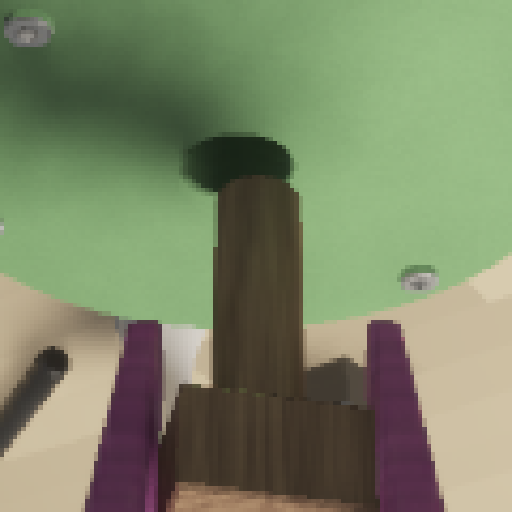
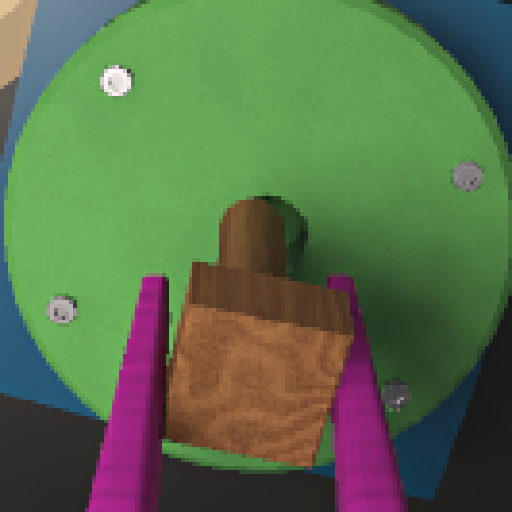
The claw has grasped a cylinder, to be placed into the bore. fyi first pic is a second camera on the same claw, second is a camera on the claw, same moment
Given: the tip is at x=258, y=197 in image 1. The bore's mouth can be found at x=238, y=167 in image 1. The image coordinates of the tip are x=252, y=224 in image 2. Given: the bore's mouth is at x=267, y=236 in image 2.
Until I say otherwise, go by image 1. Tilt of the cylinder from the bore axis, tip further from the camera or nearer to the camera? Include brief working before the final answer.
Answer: Tip at x=258, y=197
30 mm back along its center line: x=257, y=405
If it were straight, that would be at x=263, y=427
The difference has a component of 18.8 px nearer to the camera
At about 4.03 px/mm, that's 18.8 / 4.03 = 4.7 mm
Its rear end leans asin(4.7 / 30) = 9° that way, so its tip points further from the camera
Answer: further
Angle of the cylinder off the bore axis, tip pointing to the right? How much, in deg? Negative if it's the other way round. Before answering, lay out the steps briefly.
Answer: Tip at x=258, y=197
30 mm back along its center line: x=257, y=405
If it were straight, that would be at x=263, y=427
The difference has a component of 5.1 px to the left
At about 9.3 px/mm, that's 5.1 / 9.3 = 0.5 mm
Its rear end leans asin(0.5 / 30) = 1° that way, so its tip points to the right
Answer: 1
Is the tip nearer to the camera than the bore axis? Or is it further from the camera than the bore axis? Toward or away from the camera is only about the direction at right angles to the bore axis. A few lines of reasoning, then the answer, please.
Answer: Image 1: tip at x=258, y=197, bore at x=238, y=167
Image 2: tip at x=252, y=224, bore at x=267, y=236
Let g be the gap along the axis, d the offset away from image 1's camera, and s the offset to the right in image 1
s ≈ 2.4 mm
In image 1 it looks 3.5 mm out along the axis: 0.82 g + 0.57 d = 3.5
In image 2 it looks -1.9 mm out along the axis: 0.29 g - 0.96 d + 0.01 s = -1.9
Solving: g = 2.4 mm, d = 2.7 mm
Answer: further
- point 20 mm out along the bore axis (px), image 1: x=239, y=316
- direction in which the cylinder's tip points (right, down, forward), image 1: [0.00, -0.76, 0.65]
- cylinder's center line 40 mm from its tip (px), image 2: x=253, y=358
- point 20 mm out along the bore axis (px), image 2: x=266, y=277
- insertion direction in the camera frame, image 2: [0.02, -0.28, 0.96]
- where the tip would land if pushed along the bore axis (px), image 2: x=252, y=220
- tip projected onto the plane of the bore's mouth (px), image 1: x=258, y=180
